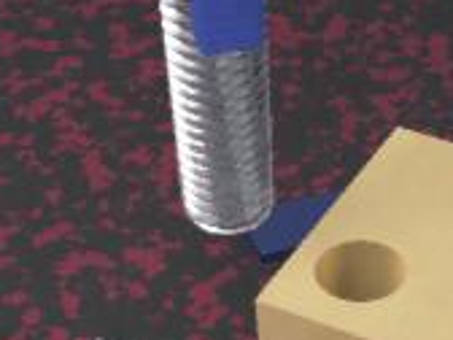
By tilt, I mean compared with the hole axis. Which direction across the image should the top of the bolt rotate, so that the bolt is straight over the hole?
Left

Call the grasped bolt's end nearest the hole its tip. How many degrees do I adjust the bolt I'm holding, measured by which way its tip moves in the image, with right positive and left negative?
2°

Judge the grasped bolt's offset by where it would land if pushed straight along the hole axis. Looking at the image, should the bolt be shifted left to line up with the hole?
No

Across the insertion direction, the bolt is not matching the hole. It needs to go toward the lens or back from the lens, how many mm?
Toward the lens, 2 mm.

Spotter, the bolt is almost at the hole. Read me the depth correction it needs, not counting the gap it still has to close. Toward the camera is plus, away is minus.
+2 mm

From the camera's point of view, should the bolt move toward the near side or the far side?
Toward the near side.

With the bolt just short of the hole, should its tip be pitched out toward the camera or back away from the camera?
Out toward the camera

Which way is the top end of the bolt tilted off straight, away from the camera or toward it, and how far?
Toward the camera, 8 degrees

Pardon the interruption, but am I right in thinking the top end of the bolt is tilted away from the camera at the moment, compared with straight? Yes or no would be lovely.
No
